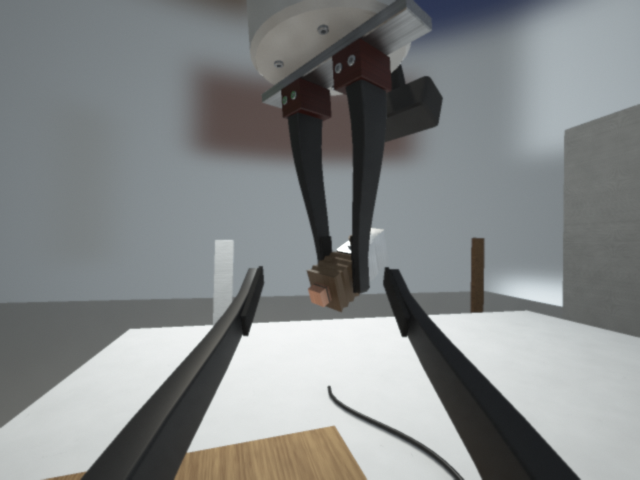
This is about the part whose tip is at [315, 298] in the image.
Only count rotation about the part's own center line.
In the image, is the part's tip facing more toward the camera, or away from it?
toward
